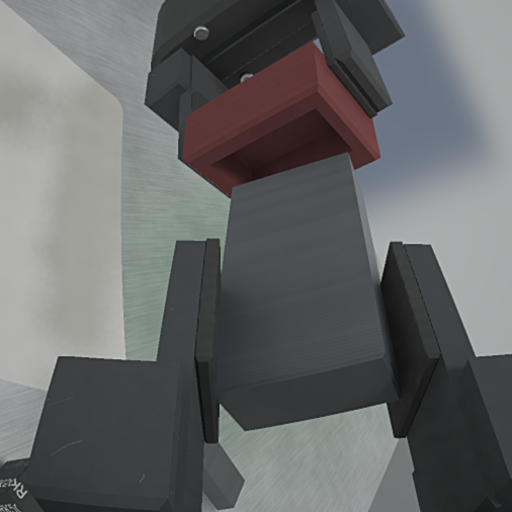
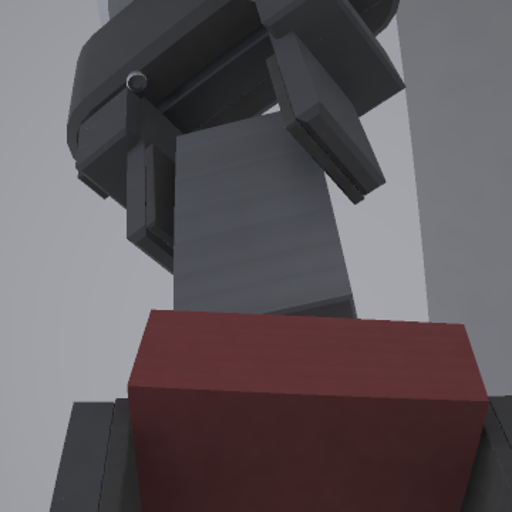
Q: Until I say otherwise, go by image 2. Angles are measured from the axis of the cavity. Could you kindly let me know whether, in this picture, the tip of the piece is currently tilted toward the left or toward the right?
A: The tip is tilted toward the right.

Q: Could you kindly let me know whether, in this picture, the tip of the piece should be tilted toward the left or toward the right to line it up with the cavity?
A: The tip should be tilted toward the left.

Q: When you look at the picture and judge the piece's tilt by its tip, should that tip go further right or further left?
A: The tip should go further left.

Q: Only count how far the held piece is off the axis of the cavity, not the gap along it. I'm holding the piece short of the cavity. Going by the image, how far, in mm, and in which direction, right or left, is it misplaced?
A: 4 mm, left

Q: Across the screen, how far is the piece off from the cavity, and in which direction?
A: 4 mm to the left

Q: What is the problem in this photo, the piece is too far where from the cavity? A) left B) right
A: A

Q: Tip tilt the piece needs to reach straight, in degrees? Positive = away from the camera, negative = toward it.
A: -15°

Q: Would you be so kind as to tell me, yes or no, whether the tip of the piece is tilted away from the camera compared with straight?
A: Yes
